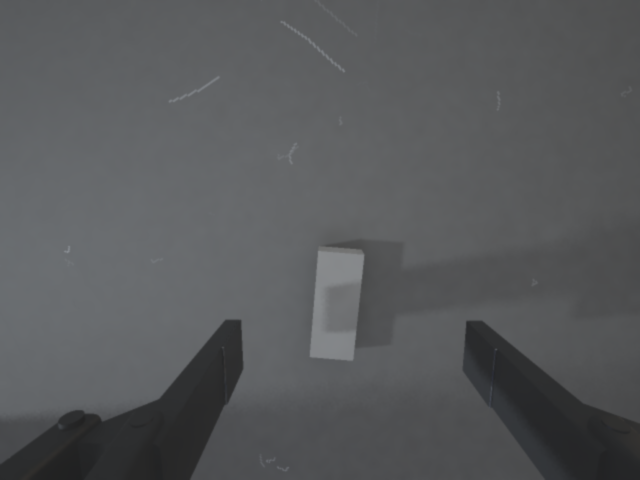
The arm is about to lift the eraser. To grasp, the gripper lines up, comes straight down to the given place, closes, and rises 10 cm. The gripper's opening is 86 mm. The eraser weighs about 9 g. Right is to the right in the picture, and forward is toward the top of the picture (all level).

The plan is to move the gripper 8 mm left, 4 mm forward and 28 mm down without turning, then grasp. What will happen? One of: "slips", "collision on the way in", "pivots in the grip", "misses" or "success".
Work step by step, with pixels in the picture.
Open fingertips: (239, 307) and (422, 308)
Their height above the table: 5 mm
Way in: clear.
The fingers overlap it by 6 mm from their tips.
Width at the pads: 20 mm
Once gripped, the pads press on it head-on.
Weight: about 9 g
Center of mass: (335, 303), 3 mm horizontally from the middle of where it's gripped
The pads can hold that.
Answer: success
